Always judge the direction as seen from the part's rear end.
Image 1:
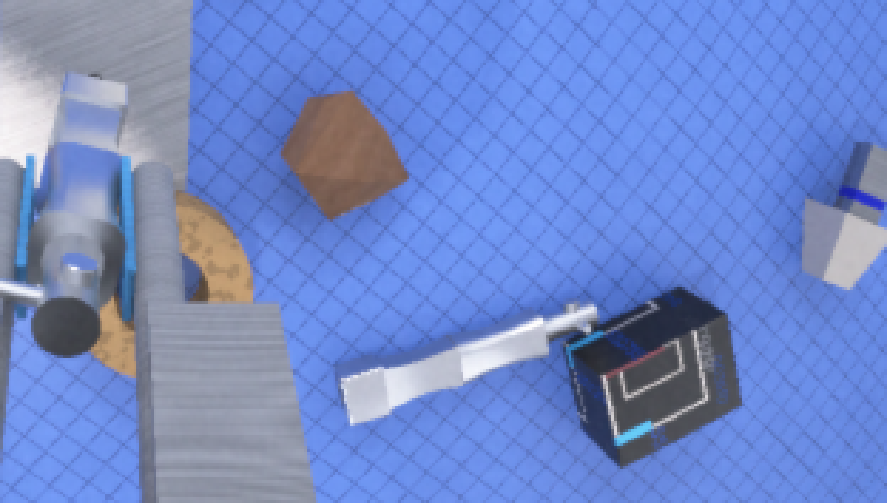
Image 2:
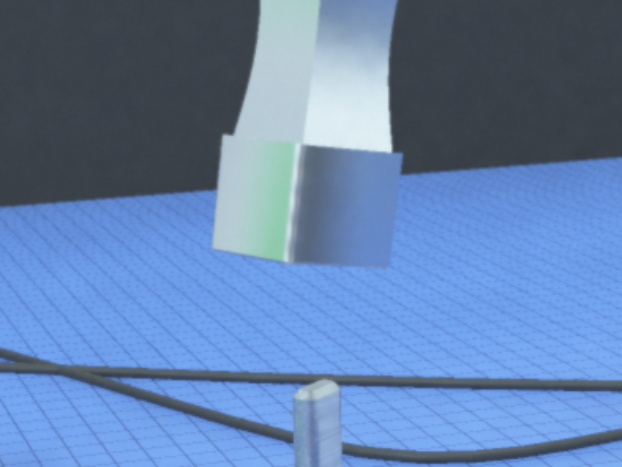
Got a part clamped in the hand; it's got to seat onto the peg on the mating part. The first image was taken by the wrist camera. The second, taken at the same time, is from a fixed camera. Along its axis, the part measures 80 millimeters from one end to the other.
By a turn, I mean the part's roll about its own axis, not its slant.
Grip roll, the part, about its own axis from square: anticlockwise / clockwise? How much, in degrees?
12 degrees clockwise

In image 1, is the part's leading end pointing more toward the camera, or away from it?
Away
